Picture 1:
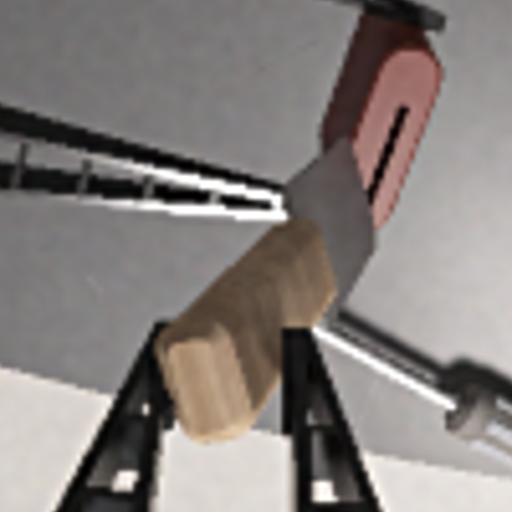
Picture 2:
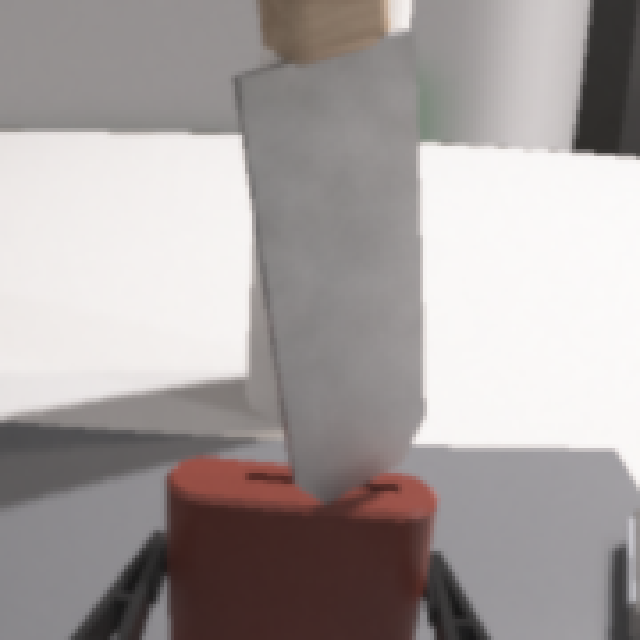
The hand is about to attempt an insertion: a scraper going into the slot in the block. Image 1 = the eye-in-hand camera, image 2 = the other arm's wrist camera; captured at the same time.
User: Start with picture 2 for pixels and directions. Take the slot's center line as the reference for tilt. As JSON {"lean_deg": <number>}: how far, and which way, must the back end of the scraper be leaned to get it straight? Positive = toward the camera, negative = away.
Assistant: {"lean_deg": -16.2}
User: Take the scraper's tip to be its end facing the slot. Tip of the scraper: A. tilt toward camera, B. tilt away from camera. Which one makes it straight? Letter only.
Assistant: A
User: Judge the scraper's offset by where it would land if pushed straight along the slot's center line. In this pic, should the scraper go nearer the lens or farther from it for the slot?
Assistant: Farther
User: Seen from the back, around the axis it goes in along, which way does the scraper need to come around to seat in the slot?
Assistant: Clockwise
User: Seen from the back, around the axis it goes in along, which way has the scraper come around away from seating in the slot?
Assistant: Counterclockwise
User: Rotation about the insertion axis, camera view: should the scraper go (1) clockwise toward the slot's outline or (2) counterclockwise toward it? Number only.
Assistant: 1
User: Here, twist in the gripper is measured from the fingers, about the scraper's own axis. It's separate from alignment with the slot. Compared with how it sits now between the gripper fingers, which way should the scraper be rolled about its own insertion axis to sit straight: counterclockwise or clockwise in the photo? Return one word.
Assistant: clockwise
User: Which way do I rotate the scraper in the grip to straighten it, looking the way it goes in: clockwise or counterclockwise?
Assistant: clockwise
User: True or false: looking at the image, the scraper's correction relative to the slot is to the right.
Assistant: False
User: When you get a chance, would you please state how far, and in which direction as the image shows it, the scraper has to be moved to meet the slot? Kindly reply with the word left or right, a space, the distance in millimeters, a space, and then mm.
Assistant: left 7 mm
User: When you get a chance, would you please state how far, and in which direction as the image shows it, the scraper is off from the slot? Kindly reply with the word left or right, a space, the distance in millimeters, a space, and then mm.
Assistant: right 7 mm
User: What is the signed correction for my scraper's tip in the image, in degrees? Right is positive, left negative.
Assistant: -7.7°
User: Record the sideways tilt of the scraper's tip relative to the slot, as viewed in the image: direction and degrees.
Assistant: Right, 7.7°
